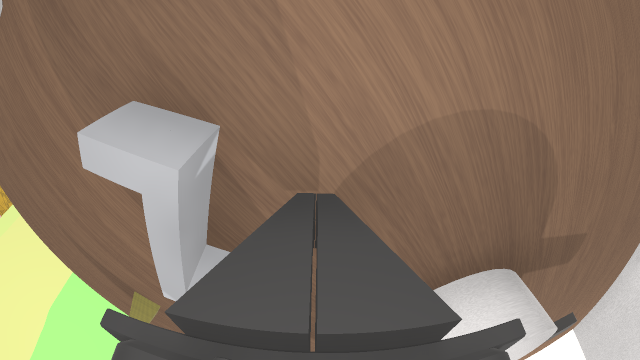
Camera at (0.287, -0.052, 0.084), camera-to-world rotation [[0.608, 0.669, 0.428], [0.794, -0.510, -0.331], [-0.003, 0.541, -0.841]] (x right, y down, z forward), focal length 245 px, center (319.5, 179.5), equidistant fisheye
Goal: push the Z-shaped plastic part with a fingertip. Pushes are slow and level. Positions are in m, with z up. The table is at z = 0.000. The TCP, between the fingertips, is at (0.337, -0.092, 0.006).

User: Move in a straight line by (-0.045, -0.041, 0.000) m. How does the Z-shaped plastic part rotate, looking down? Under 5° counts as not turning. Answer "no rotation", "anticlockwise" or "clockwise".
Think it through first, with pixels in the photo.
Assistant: The push goes from (315, 207) to (177, 183).
In the photo, it goes mostly left.
The center of mass is at (181, 226). Projected to the push's height, it's at (190, 211).
The push's line passes above the center of mass.
Pushing left, above the center of mass, turns it counterclockwise.
Answer: anticlockwise

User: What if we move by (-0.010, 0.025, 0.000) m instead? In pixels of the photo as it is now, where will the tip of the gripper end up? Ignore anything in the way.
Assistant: (352, 157)
